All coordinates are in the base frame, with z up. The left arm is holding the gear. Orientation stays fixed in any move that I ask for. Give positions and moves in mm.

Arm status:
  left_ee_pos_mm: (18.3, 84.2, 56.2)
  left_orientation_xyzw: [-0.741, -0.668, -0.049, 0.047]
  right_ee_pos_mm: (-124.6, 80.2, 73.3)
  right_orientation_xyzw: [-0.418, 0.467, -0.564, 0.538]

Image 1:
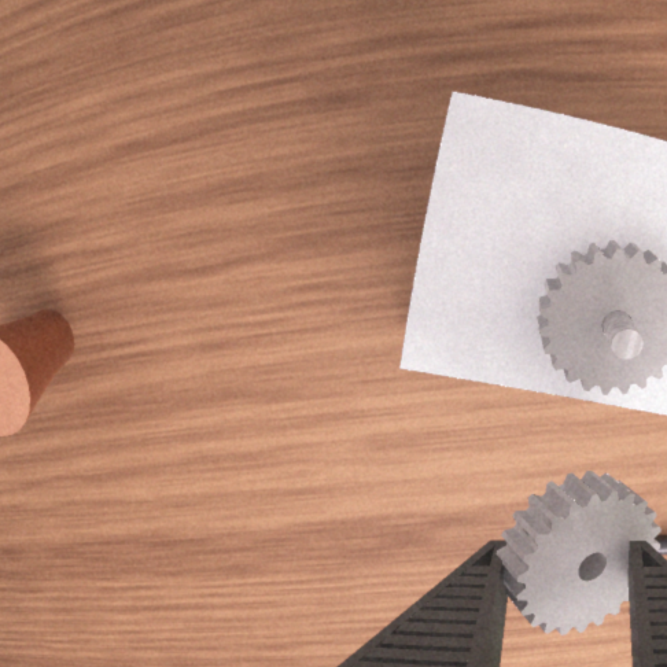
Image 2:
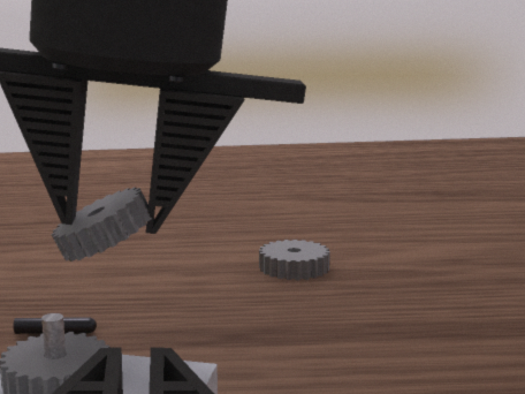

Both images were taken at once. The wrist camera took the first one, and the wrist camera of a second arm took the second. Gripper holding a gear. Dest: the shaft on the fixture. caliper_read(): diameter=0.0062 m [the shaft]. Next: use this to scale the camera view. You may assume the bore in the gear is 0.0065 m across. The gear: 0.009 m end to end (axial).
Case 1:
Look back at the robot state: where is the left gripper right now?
(18.3, 84.2, 56.2)
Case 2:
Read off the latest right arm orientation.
[-0.418, 0.467, -0.564, 0.538]
